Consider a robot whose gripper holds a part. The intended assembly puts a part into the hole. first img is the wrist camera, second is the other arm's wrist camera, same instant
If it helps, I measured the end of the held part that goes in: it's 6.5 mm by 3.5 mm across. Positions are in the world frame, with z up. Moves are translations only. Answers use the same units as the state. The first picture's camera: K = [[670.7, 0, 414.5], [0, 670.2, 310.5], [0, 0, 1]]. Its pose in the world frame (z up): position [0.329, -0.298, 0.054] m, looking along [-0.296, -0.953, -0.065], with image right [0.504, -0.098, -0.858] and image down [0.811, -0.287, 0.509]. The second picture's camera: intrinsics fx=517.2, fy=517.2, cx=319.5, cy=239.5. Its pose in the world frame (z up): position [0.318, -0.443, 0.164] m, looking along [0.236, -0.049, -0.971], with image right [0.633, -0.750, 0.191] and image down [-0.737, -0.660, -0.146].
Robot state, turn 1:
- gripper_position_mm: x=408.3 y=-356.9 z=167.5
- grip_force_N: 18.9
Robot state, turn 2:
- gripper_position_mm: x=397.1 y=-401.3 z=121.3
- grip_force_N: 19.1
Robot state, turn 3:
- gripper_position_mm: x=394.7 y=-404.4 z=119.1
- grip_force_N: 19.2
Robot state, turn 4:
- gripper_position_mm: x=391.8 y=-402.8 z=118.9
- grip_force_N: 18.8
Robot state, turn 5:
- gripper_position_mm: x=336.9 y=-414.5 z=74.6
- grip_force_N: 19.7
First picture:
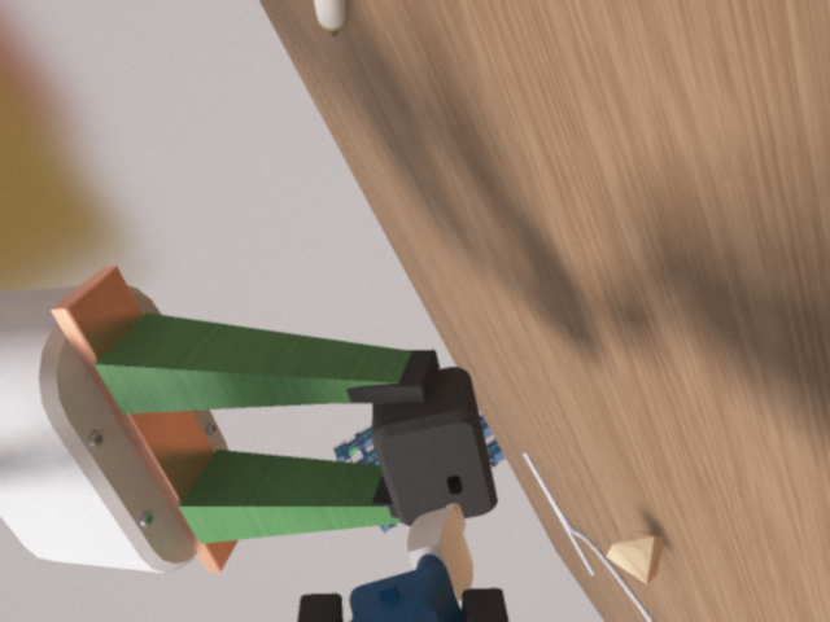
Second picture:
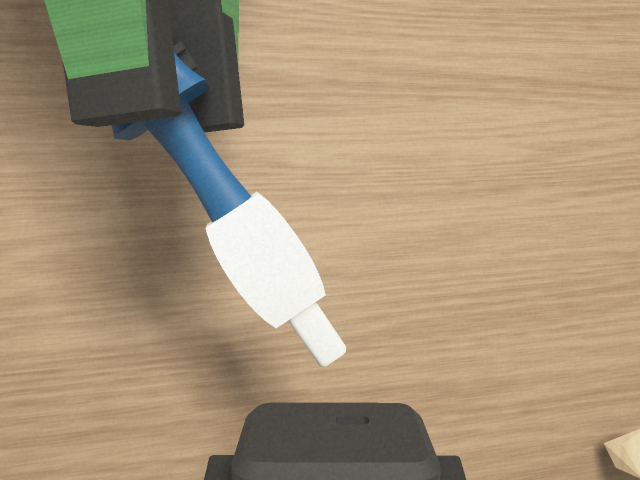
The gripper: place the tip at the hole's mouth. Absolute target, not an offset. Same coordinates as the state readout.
x=330.0 y=-426.3 z=71.4

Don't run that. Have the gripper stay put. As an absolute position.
x=336.9 y=-414.5 z=74.6

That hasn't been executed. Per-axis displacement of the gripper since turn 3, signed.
x=-57.8 y=-10.1 z=-44.5
